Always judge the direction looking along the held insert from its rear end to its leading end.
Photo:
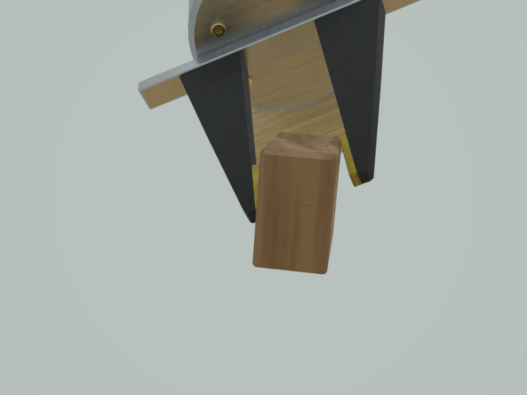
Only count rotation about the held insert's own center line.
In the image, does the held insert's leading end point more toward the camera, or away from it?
Toward

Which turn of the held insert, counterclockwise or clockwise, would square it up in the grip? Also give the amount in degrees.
26° clockwise
